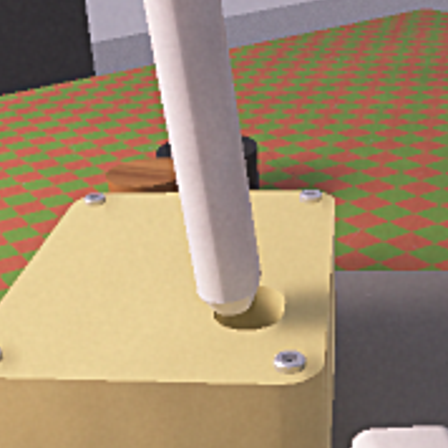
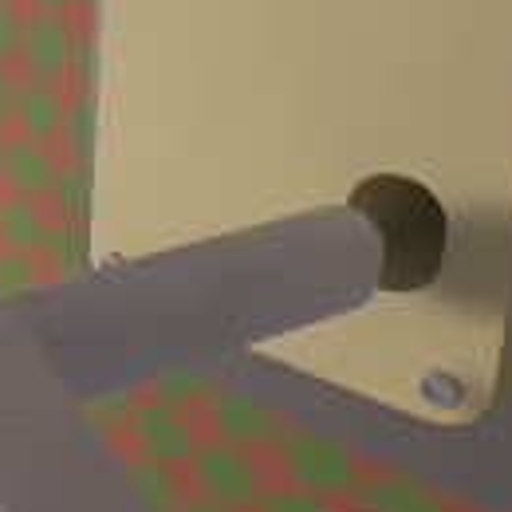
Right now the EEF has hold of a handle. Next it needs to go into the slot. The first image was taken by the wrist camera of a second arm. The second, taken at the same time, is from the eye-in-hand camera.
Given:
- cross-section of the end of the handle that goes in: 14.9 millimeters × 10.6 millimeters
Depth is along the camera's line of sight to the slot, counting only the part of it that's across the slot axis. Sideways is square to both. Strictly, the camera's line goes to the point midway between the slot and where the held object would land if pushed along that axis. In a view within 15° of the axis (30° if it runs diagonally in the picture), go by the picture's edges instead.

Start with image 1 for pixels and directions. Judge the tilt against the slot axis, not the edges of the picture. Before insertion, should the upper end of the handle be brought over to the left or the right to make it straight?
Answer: right
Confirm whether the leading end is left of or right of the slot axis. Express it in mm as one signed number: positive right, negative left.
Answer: -2.9
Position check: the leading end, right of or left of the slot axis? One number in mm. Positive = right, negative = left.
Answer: -2.9
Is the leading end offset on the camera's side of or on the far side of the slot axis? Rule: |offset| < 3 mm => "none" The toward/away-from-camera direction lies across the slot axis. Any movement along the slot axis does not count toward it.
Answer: none
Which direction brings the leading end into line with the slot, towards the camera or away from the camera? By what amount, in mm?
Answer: Away, 2.4 mm
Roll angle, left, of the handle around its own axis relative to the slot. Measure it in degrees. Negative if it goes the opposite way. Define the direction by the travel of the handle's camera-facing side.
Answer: 1
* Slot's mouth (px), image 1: (249, 307)
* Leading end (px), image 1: (233, 302)
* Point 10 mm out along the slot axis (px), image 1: (247, 257)
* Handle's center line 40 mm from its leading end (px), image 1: (196, 79)
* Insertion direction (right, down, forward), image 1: [0.08, 0.88, 0.47]
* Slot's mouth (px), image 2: (391, 233)
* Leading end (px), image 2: (359, 251)
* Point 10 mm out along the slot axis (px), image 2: (348, 250)
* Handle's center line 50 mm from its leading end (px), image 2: (78, 337)
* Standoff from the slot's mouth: 2.4 mm
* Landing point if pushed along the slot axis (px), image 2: (368, 247)
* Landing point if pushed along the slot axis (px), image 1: (234, 314)
